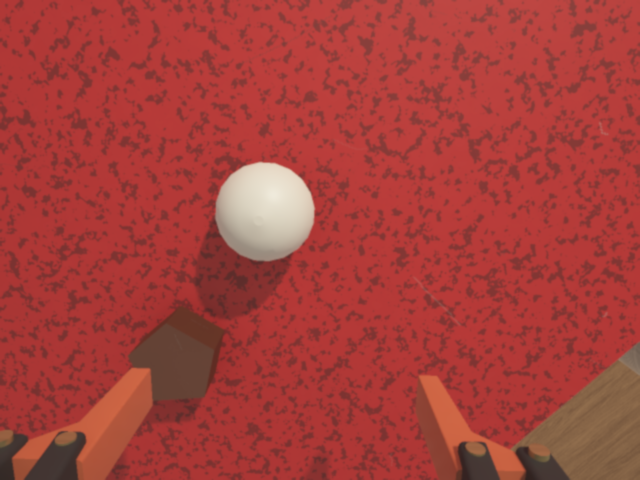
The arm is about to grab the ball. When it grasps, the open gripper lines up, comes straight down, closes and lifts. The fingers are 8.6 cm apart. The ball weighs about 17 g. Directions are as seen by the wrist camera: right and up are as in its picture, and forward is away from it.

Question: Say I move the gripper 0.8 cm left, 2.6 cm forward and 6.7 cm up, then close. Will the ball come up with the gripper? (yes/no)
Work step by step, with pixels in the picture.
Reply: Open fingertips: [155, 189] and [380, 195]
Their height above the table: 1.8 cm
Way in: clear.
The fingers overlap it by 2.0 cm from their tips.
Width at the pads: 3.6 cm
Once gripped, the pads press on it head-on.
Weight: about 17 g
Center of mass: [265, 212], 0.7 cm horizontally from the middle of where it's gripped
The pads can hold that.
Answer: yes
